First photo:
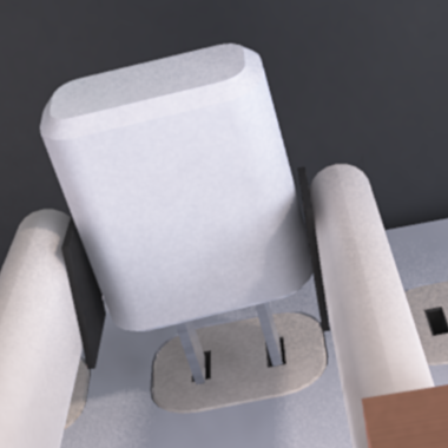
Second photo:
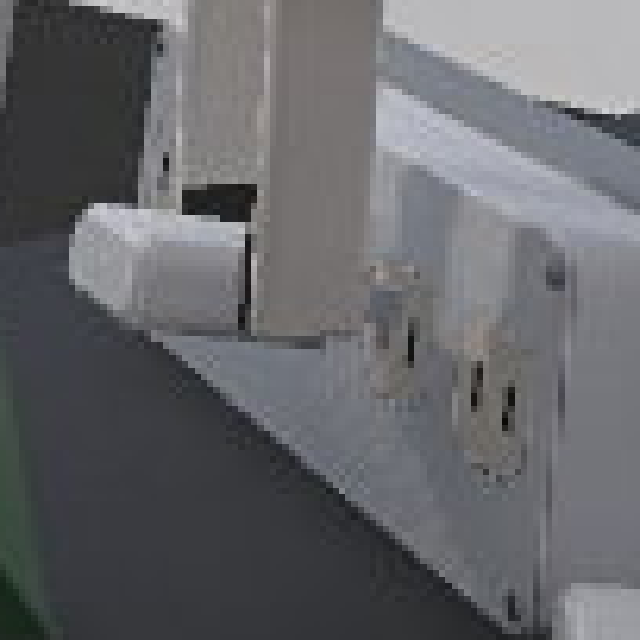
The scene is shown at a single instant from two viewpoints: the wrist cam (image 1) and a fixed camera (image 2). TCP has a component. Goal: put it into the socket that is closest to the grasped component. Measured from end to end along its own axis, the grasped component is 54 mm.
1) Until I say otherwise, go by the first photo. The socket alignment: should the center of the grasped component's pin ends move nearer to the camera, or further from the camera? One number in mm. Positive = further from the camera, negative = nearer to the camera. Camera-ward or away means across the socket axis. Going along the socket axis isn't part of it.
5.8

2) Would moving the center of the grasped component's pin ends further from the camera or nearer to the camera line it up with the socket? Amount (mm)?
Further, 5.8 mm

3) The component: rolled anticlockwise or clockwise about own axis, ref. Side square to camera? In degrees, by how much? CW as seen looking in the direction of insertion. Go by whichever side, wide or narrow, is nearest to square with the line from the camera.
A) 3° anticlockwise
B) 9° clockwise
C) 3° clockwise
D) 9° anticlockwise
B

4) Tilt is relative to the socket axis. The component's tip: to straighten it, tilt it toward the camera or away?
Toward, by 6°.

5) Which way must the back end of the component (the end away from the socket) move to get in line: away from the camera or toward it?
Away from the camera

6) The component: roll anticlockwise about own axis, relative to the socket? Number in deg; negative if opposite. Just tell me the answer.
0

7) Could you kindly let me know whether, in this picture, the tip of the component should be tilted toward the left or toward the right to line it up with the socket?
The tip should be tilted toward the left.
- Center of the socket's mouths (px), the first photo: x=238, y=358
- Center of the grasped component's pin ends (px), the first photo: x=238, y=362
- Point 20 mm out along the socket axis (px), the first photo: x=216, y=256
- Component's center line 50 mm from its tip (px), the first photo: x=155, y=104
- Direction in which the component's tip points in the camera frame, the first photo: [0.21, 0.87, 0.46]
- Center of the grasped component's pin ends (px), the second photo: x=383, y=299
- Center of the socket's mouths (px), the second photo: x=397, y=332
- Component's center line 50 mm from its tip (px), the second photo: x=123, y=265
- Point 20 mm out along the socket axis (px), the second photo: x=291, y=332
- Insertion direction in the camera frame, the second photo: [0.88, 0.10, 0.47]
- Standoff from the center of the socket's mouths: 3.3 mm
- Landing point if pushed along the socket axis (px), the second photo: x=400, y=299
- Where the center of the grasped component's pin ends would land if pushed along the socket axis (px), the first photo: x=242, y=379

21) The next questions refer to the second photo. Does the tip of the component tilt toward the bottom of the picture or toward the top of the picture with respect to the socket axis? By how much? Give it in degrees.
Down, 6°
